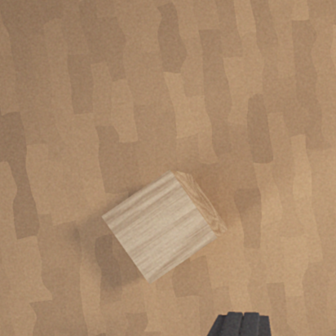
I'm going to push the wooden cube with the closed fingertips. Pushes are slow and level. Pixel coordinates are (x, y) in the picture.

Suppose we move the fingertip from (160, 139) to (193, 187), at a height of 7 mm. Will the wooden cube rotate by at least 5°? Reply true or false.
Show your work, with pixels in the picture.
In the picture, it goes mostly down.
The center of mass is at (172, 223). Projected to the push's height, it's at (180, 220).
The push's line passes right of the center of mass.
Pushing down, right of the center of mass, turns it clockwise.
Answer: true
